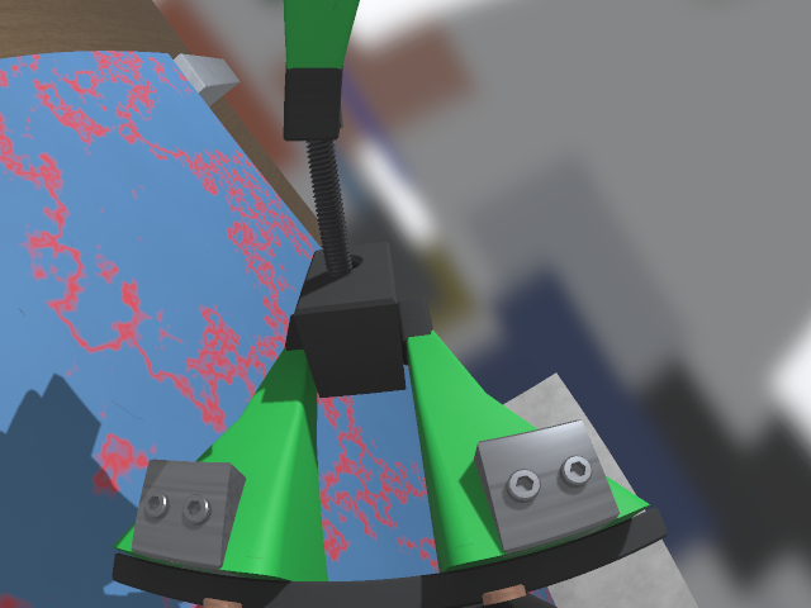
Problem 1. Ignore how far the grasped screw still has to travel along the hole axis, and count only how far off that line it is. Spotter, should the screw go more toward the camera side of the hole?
No

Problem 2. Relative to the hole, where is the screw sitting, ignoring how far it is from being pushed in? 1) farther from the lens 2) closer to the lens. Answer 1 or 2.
2

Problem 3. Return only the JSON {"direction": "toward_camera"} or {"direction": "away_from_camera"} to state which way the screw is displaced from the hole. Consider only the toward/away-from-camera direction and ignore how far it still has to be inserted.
{"direction": "toward_camera"}

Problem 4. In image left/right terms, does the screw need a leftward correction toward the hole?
No

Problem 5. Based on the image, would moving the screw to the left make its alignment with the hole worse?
Yes

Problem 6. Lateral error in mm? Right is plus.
-1 mm
